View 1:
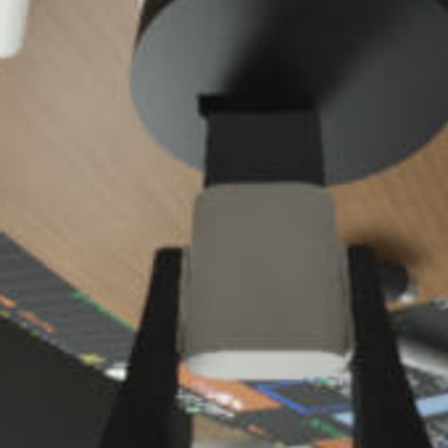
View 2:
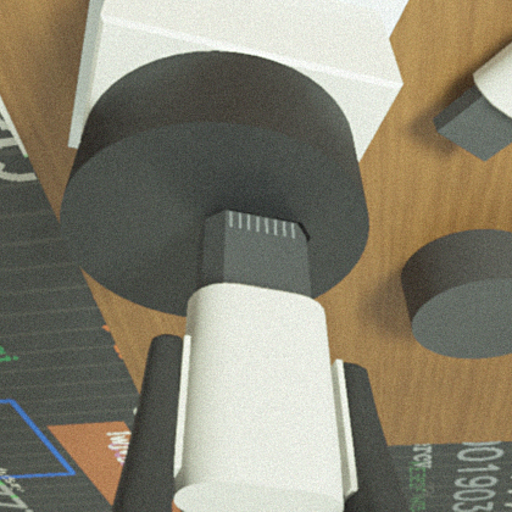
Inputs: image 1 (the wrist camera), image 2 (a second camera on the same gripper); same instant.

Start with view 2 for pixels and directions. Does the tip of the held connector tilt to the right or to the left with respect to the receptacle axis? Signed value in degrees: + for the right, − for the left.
0.0
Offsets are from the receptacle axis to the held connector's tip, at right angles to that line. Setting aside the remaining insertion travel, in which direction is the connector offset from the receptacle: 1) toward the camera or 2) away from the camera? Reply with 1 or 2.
1
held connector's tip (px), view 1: [263, 127]
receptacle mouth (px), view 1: [254, 111]
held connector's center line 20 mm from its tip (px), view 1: [264, 216]
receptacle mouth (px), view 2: [259, 231]
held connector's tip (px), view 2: [255, 230]
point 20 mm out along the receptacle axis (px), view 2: [261, 321]
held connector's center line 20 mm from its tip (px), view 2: [256, 323]
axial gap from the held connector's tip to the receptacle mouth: 2.0 mm
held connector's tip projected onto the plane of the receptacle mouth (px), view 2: [255, 222]
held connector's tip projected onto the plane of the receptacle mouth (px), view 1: [263, 119]
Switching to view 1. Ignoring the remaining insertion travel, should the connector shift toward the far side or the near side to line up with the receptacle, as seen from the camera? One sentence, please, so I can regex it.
It should shift toward the near side.
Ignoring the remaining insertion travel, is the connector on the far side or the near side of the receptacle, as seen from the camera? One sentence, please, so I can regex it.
It is on the far side.
